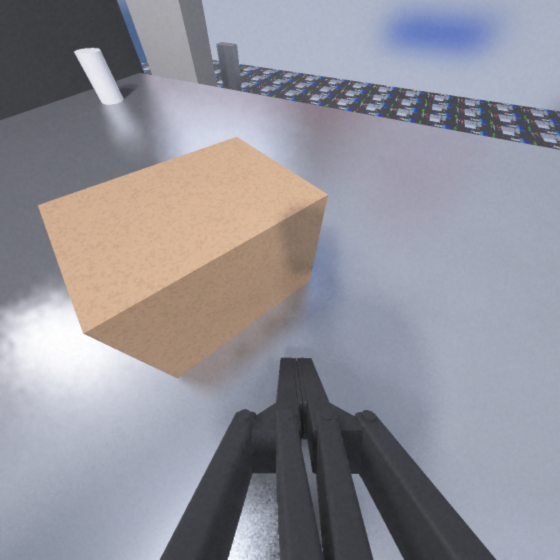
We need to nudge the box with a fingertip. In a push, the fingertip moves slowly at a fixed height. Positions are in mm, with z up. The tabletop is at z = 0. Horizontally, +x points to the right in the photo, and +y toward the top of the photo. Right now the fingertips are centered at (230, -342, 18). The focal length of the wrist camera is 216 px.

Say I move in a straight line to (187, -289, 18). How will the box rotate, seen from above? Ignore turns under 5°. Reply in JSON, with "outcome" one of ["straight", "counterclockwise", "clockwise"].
{"outcome": "straight"}

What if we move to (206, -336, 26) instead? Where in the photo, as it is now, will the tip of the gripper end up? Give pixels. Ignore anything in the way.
(255, 357)

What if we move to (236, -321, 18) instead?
(304, 334)

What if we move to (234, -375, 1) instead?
(303, 439)

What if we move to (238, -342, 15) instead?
(309, 372)

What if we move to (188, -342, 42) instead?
(214, 361)

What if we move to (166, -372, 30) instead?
(162, 434)
